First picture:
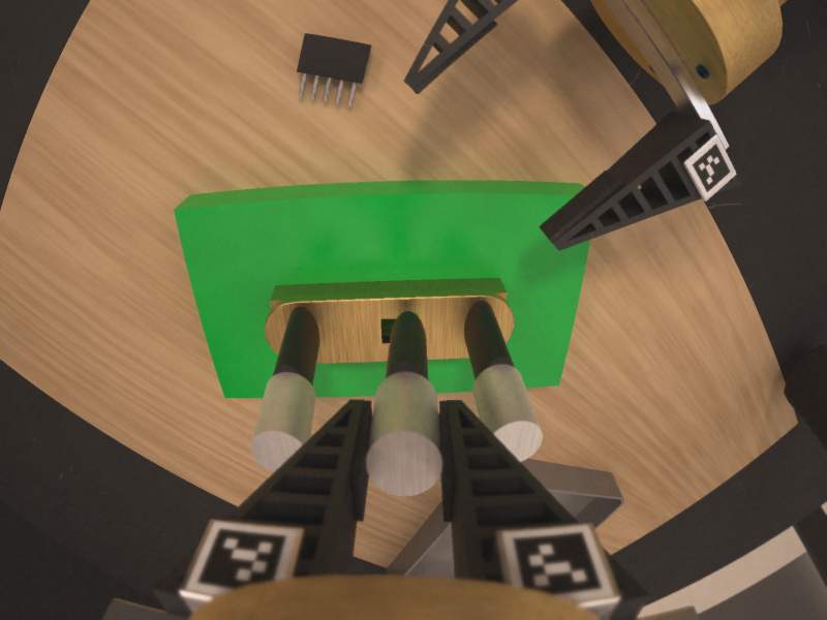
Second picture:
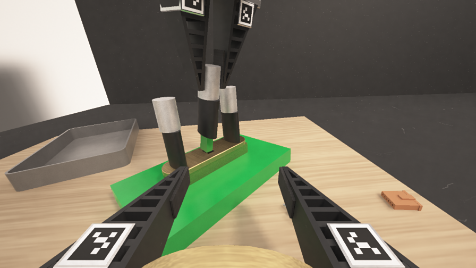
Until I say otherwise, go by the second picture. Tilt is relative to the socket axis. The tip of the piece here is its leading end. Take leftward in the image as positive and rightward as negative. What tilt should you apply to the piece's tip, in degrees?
-9°
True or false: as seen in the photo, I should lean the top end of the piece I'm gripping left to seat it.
True
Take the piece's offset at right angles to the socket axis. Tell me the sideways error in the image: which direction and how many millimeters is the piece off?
Left, 2 mm
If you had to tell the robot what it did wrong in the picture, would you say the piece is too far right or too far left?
I'd say it's too far left.
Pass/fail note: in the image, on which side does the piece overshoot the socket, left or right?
Left
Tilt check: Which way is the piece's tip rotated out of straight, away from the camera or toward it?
The tip is rotated 7° away from the camera.
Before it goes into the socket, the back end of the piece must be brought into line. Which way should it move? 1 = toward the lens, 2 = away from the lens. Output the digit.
2
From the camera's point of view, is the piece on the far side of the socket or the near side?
The near side
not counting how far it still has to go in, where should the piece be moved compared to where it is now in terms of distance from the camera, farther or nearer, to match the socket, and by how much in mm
farther, 10 mm
